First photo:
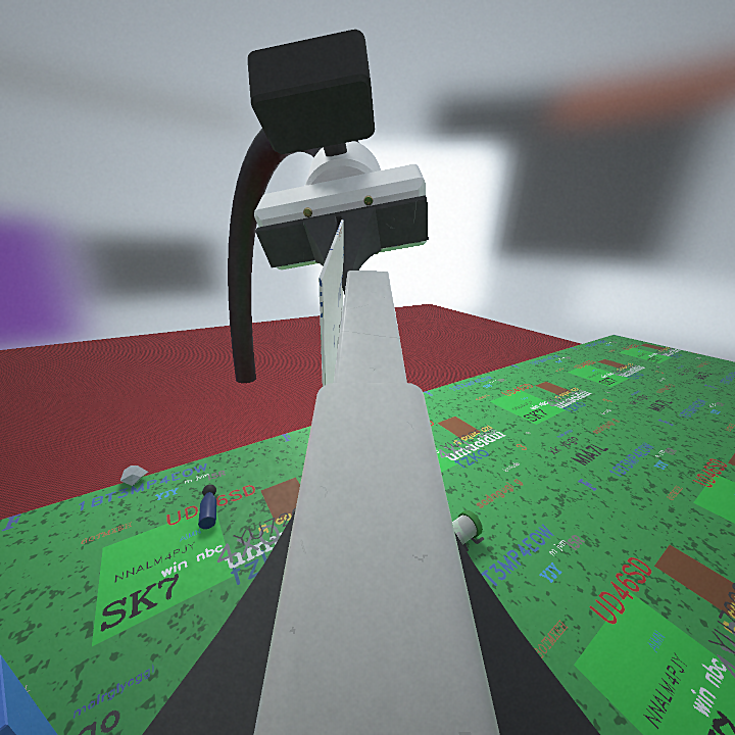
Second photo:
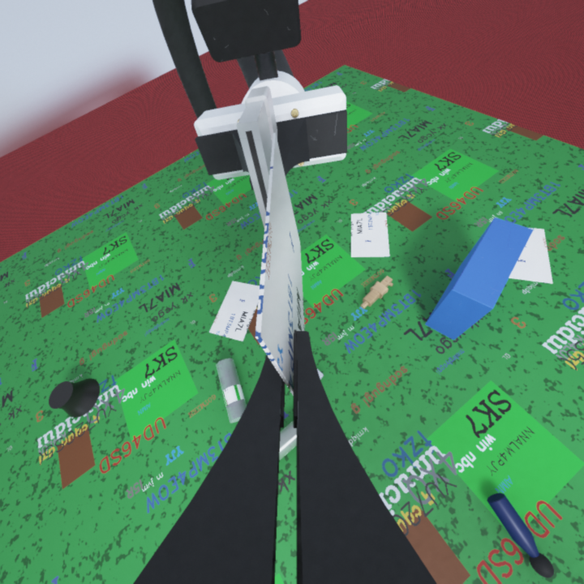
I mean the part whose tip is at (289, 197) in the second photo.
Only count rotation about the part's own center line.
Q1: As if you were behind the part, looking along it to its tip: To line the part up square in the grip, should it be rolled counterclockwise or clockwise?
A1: clockwise

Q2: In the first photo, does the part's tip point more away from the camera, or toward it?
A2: toward
